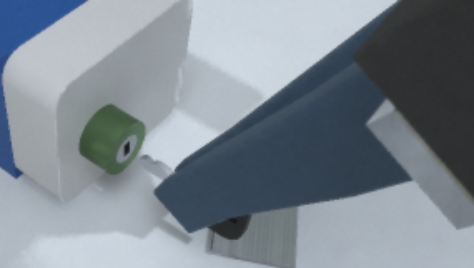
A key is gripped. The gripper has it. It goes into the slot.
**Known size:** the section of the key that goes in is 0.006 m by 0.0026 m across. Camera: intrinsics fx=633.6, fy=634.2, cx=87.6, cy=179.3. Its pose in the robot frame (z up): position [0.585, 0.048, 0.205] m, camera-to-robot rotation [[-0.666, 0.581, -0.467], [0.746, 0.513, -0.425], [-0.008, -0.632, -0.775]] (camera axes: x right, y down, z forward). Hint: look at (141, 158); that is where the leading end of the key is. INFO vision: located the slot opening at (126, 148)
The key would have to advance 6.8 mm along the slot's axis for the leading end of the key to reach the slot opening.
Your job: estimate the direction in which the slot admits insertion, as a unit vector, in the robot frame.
[0.00, -1.00, 0.00]
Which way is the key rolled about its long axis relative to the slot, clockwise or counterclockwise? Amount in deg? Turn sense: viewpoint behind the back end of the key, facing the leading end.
Unclear from this view: somewhere between 35° clockwise and 13° counterclockwise. A closer look or another angle would help.
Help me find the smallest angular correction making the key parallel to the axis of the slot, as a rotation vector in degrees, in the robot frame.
[0, 0, -1]
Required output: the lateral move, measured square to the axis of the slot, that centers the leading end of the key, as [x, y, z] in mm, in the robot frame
[0.1, 0.0, 0.1]
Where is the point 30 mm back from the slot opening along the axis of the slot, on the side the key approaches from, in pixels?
(192, 190)
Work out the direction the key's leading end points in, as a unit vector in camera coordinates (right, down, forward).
[-0.76, -0.50, 0.41]
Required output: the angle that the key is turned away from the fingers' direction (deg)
60°
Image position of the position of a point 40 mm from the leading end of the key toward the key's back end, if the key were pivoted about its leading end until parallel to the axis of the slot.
(232, 216)
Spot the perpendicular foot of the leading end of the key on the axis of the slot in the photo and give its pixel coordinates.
(141, 158)
